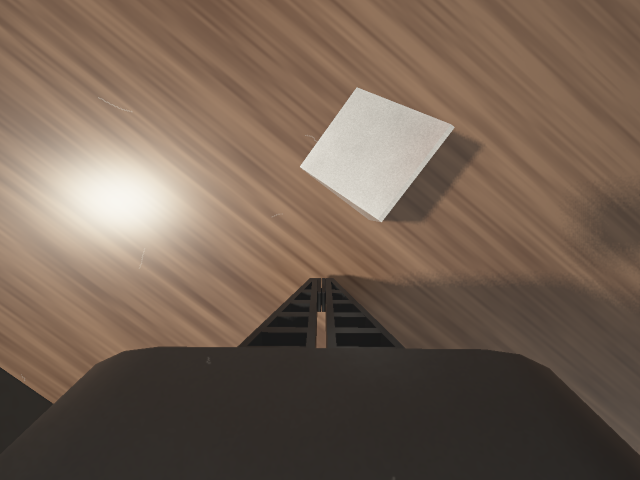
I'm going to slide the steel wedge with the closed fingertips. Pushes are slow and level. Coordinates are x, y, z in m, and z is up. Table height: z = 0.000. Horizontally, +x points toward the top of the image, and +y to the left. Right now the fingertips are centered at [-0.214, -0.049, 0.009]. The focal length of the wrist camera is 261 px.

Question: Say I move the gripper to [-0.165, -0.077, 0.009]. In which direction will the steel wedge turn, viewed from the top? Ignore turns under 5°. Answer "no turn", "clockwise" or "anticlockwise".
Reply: anticlockwise

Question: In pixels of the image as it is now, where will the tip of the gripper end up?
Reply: [377, 193]

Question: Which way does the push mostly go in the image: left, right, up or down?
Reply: up
